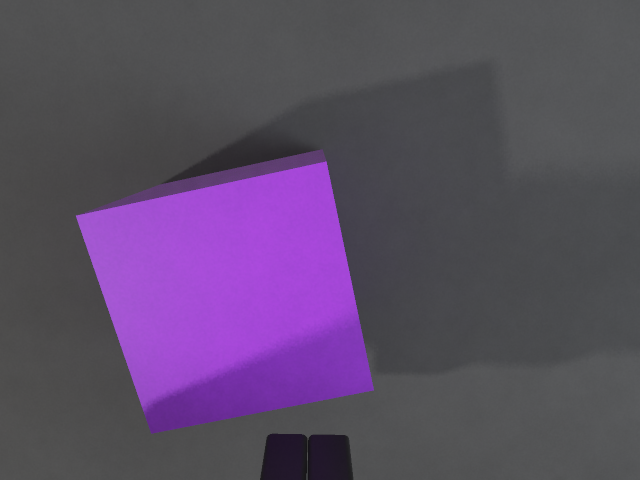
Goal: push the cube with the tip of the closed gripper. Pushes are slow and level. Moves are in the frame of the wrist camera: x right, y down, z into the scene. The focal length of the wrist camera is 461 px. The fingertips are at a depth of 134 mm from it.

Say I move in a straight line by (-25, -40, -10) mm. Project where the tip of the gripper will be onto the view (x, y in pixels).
(214, 328)

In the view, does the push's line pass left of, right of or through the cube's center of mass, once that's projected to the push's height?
Left of it

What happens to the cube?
It slides, and turns clockwise by about 20° (seen from above).

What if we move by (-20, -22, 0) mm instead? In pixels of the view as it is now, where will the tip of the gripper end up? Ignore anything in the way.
(238, 383)
